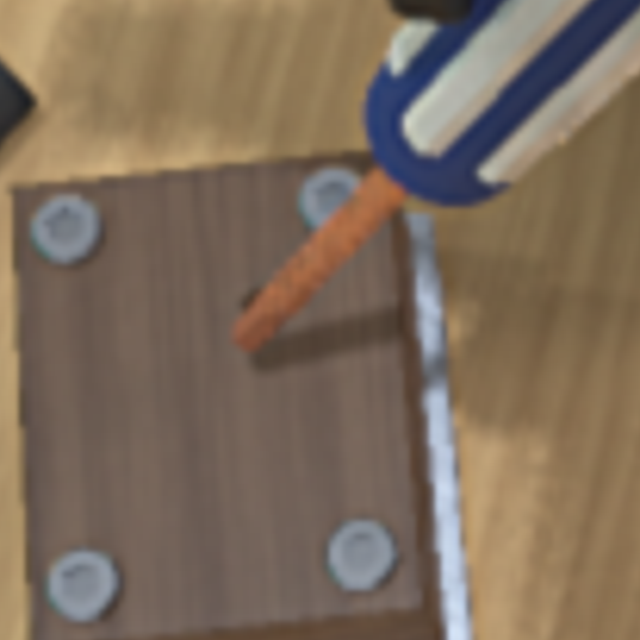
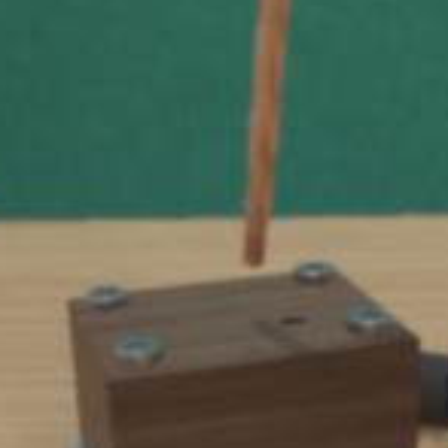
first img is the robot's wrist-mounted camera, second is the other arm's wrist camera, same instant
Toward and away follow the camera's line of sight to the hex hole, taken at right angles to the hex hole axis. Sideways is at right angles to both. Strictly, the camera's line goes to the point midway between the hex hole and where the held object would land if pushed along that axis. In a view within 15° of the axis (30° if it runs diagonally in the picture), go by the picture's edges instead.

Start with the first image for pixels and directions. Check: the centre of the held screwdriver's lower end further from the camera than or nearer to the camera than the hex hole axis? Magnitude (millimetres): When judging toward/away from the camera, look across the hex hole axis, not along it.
nearer, 5 mm
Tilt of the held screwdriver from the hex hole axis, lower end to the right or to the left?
left
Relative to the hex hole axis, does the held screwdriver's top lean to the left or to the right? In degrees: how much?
right, 21.6°
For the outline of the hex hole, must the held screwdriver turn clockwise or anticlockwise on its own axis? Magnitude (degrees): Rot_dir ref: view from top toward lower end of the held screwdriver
Unclear from this view: somewhere between 20.0° clockwise and 20.0° anticlockwise. A closer look or another angle would help.
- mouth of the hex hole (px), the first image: (262, 308)
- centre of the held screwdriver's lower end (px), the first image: (247, 335)
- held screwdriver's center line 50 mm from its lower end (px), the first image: (434, 137)
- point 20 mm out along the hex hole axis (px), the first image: (230, 238)
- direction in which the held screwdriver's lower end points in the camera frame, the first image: [-0.40, 0.29, 0.87]
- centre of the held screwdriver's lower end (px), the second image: (253, 261)
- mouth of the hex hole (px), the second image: (291, 319)
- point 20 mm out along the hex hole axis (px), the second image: (288, 184)
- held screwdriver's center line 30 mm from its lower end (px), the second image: (268, 77)
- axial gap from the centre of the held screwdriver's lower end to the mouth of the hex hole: 9 mm
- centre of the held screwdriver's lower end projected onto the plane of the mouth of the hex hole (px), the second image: (255, 323)
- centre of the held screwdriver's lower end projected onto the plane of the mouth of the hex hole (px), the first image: (262, 364)
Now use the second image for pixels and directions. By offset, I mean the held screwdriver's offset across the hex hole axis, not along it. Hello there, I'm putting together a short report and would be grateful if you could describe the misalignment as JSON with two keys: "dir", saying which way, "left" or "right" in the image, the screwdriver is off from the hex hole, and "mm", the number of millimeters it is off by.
{"dir": "left", "mm": 5}
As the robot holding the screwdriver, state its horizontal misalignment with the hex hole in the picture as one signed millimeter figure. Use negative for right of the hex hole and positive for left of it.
+5 mm
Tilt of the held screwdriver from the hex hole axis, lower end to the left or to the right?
left
